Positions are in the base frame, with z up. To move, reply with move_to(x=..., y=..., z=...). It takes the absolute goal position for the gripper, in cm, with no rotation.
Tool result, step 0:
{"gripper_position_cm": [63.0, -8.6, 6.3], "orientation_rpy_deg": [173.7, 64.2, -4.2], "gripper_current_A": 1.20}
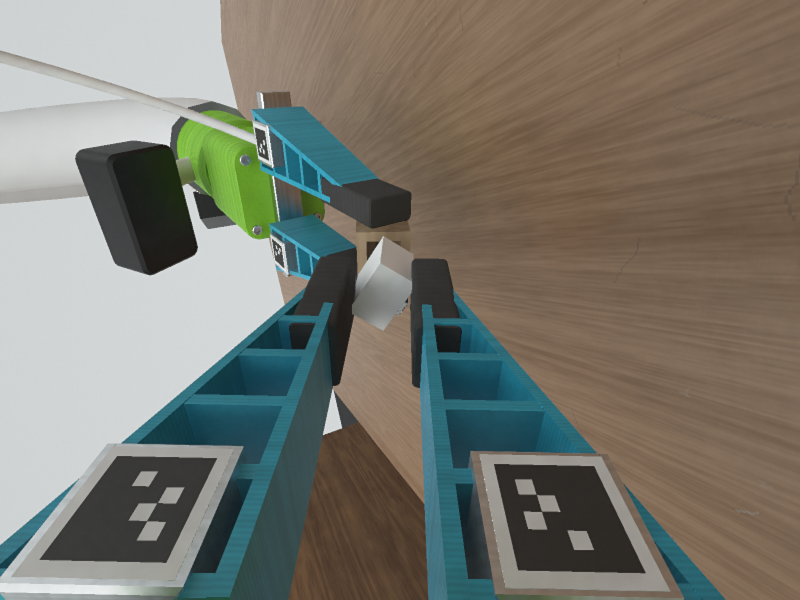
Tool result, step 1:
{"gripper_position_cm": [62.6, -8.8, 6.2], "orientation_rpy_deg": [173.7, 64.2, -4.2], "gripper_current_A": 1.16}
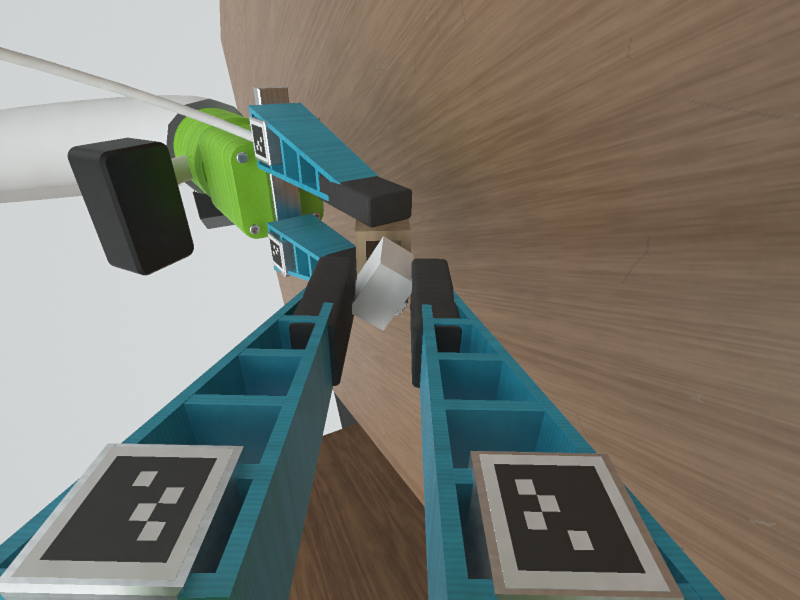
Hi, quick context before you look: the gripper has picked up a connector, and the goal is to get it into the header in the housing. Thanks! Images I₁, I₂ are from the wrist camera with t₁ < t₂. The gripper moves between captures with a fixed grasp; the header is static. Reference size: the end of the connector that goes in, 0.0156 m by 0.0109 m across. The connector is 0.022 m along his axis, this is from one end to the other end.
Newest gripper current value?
1.16 A
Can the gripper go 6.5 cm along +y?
move_to(x=62.6, y=-2.3, z=6.2)
